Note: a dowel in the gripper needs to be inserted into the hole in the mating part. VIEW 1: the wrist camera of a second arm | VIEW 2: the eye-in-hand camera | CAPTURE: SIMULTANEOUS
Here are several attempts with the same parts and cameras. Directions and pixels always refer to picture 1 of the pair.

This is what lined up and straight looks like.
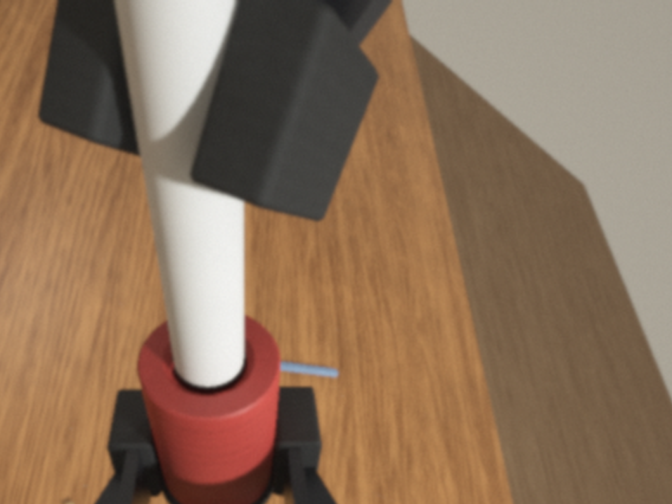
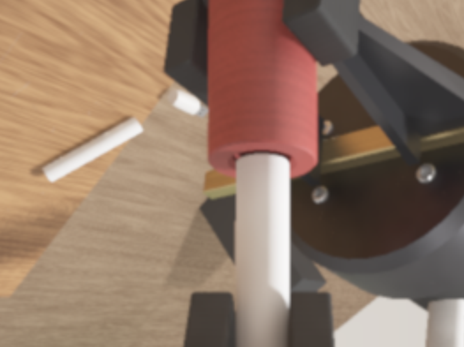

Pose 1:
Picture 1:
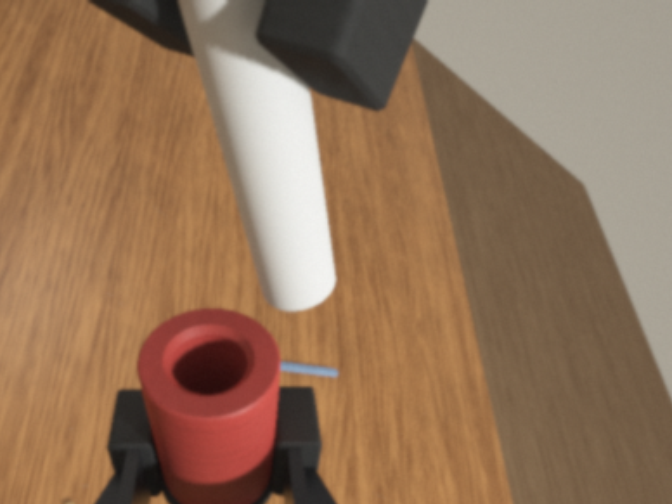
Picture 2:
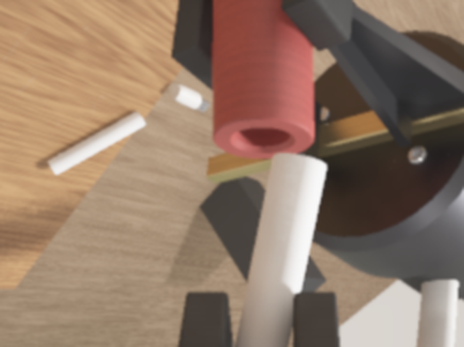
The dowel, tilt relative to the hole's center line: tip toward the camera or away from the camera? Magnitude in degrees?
0°
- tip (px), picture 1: [297, 283]
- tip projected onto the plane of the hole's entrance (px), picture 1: [292, 327]

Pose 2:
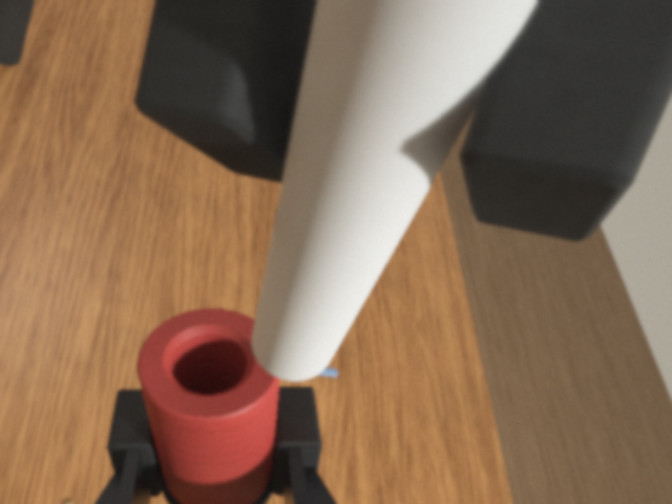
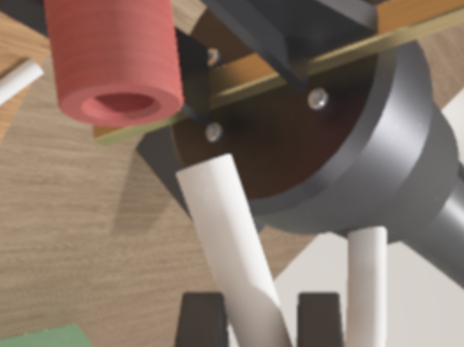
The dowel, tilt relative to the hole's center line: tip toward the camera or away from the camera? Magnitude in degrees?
17° away
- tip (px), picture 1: [292, 342]
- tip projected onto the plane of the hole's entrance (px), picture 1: [286, 395]

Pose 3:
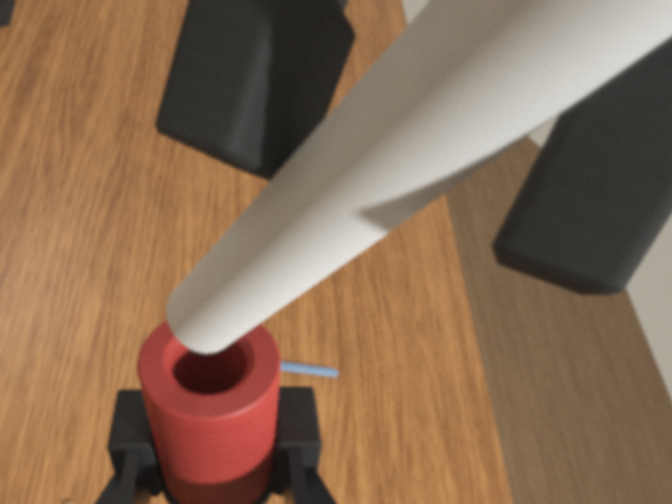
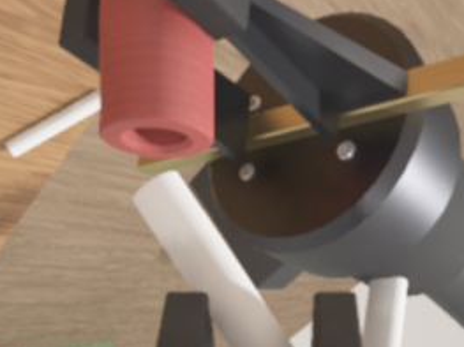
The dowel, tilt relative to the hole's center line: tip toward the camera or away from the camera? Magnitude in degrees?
24° away
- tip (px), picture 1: [202, 316]
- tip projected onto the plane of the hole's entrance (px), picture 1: [206, 359]

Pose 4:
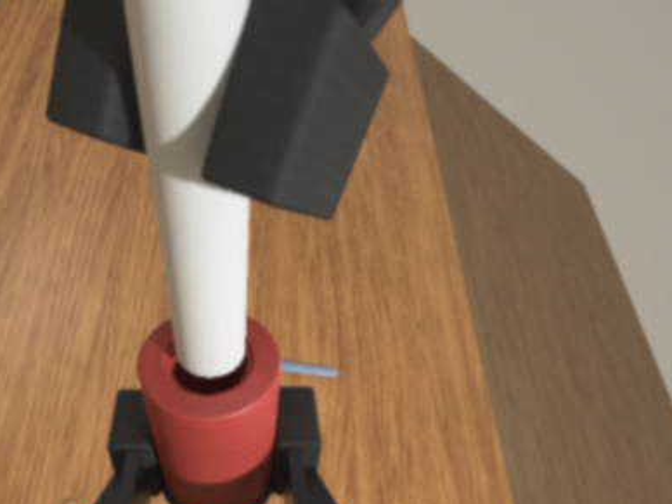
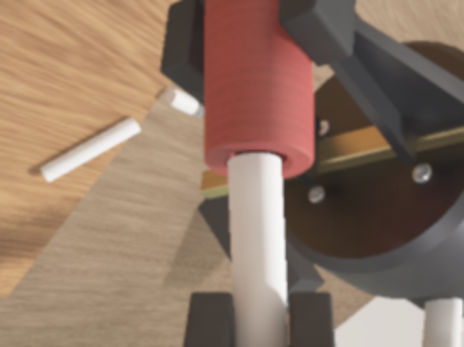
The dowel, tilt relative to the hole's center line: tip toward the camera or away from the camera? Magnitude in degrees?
3° away
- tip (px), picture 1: [210, 348]
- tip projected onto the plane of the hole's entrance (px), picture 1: [210, 350]
